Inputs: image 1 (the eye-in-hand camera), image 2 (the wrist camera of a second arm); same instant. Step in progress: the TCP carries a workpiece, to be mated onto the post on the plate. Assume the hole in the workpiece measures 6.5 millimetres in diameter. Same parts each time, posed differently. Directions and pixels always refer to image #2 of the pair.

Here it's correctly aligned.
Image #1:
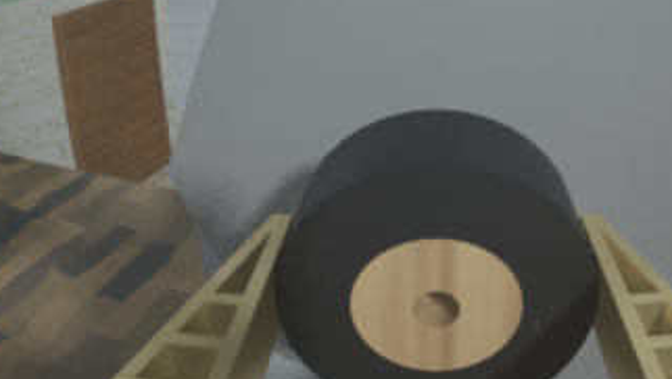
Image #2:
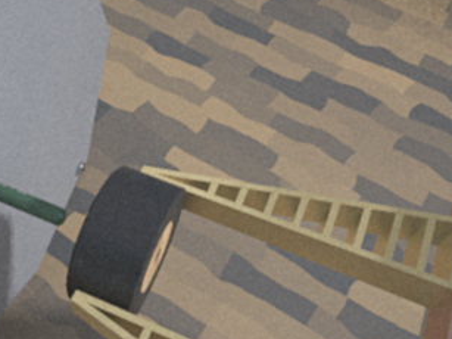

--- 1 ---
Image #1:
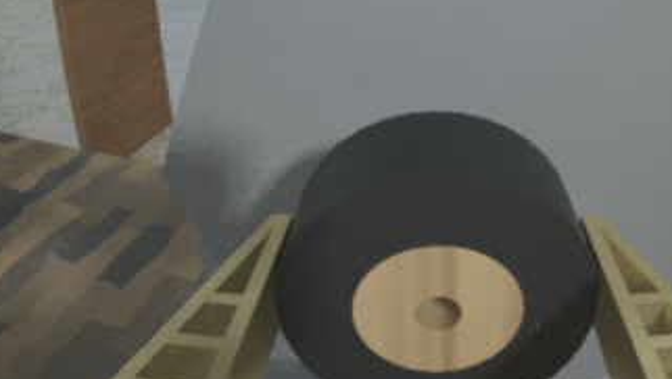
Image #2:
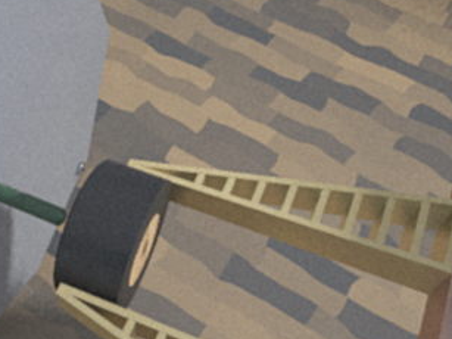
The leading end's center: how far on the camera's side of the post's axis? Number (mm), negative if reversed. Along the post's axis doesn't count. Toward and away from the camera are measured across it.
1.2
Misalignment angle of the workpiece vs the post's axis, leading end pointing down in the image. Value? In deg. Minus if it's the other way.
2
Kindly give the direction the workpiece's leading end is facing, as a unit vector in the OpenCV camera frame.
[-0.91, -0.35, 0.21]

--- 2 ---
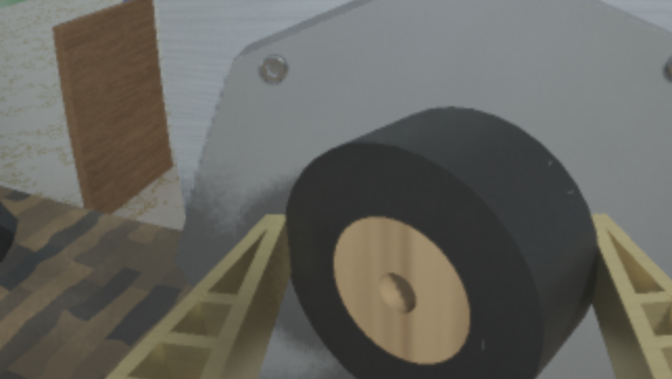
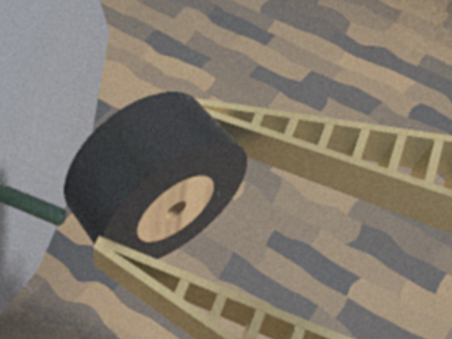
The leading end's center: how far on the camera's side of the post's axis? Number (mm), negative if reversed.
18.8
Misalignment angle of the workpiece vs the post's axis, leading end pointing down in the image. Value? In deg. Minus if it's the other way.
-27
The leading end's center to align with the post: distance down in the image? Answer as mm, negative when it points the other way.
23.6
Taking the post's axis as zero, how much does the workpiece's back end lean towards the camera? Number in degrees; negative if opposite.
22
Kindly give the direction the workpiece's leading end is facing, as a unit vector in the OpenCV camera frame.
[-0.51, -0.73, 0.45]

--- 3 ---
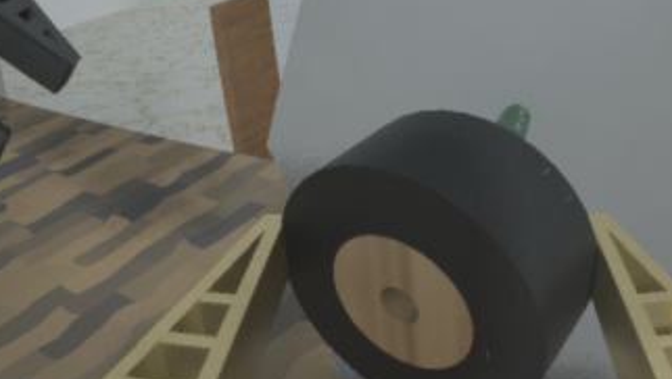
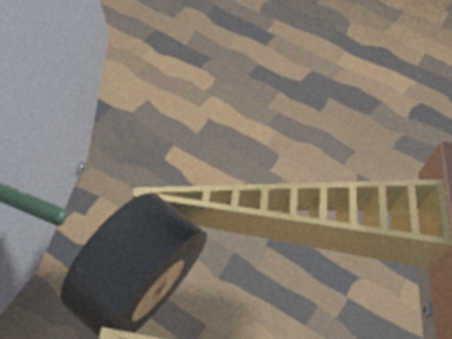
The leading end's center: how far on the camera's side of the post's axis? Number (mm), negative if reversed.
-1.1
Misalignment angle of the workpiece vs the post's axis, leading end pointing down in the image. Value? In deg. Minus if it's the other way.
-17
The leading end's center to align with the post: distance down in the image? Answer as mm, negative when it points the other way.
-3.4
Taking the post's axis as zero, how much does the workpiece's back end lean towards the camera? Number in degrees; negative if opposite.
7
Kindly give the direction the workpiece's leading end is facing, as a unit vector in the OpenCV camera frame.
[-0.72, -0.62, 0.31]

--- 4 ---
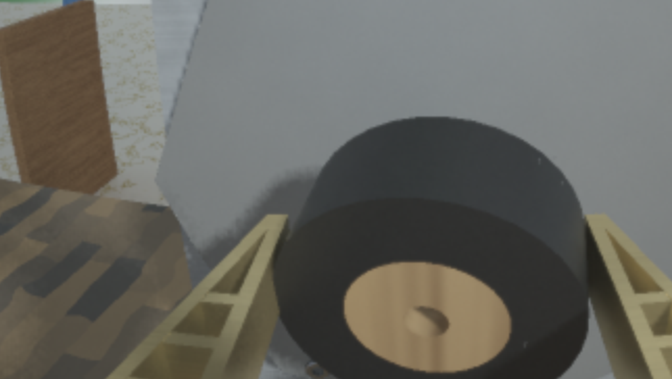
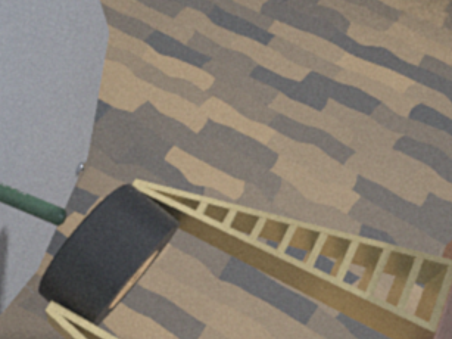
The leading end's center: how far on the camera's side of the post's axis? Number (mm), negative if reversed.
-0.7
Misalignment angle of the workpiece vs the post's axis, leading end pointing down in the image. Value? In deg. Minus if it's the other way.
-17
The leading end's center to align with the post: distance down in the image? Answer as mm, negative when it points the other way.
-3.3
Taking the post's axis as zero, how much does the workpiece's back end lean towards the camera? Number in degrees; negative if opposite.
-3
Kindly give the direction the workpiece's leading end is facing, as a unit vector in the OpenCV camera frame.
[-0.76, -0.63, 0.15]

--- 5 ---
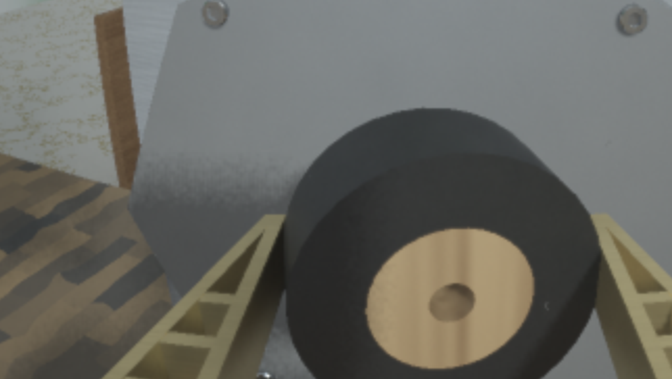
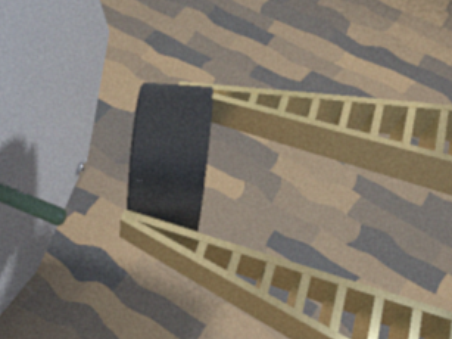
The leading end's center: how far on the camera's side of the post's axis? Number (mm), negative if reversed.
3.8
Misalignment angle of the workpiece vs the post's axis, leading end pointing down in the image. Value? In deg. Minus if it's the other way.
16
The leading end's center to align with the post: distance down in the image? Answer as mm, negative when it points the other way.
24.7
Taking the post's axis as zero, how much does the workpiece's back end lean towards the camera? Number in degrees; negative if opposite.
-6
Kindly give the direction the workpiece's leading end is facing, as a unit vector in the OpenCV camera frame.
[-0.99, -0.10, 0.12]
